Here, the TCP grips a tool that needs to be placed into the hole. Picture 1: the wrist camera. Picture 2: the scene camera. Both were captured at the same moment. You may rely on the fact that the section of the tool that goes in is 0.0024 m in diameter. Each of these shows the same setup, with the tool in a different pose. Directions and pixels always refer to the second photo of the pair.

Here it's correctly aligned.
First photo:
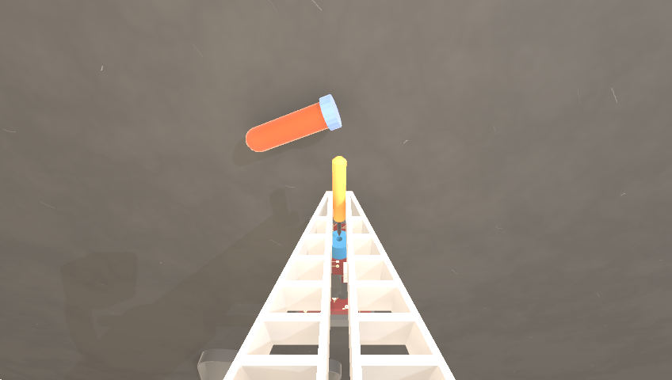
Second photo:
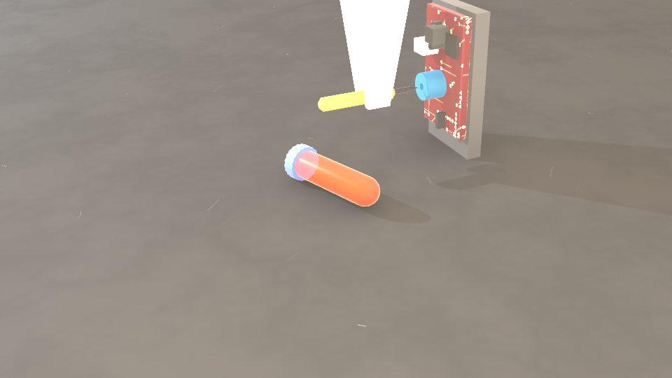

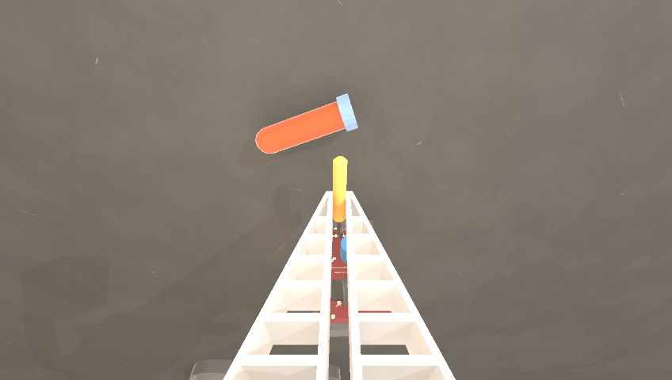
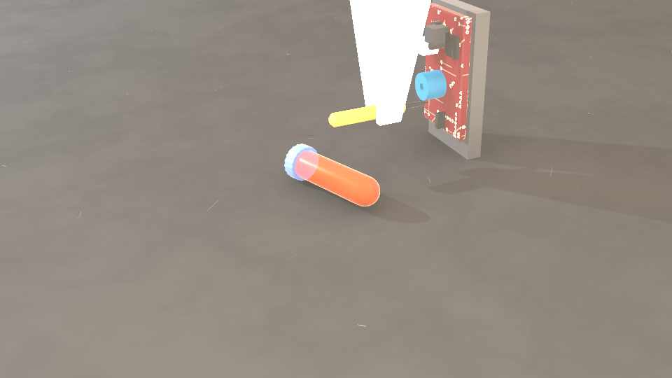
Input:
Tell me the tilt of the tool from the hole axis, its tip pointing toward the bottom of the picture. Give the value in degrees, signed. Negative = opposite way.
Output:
0
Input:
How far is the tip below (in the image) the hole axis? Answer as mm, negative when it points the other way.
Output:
+7.6
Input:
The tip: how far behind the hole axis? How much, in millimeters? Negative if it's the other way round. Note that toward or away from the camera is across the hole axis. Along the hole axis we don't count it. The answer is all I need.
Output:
-4.9
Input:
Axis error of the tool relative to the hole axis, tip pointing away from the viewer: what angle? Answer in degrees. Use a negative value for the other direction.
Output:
+1
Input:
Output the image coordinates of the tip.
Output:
(428, 101)
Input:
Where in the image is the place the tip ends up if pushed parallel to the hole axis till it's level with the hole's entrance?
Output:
(429, 101)
